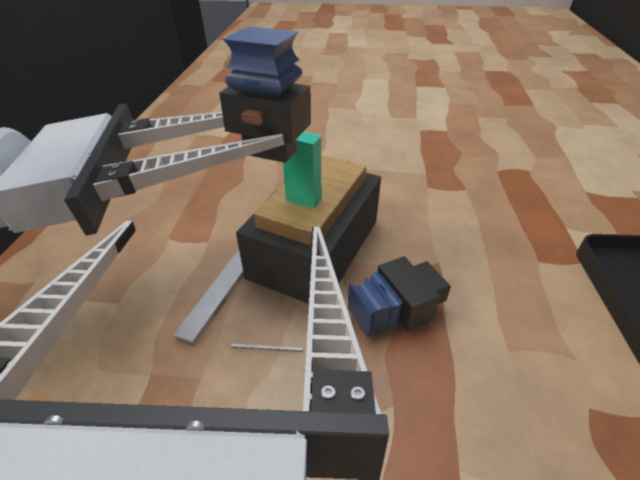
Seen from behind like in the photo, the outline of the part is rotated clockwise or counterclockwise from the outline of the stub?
counterclockwise
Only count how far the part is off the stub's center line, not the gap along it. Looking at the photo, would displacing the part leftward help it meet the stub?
No
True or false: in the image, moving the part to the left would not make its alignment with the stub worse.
False
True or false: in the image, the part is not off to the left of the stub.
False
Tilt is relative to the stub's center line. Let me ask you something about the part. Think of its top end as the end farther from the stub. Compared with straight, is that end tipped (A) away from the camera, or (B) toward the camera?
A
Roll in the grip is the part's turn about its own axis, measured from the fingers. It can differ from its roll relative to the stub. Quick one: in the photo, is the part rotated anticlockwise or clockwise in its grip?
It's rotated clockwise in its grip.
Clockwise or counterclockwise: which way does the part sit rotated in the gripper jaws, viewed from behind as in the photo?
Clockwise
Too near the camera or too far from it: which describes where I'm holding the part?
Too near the camera.
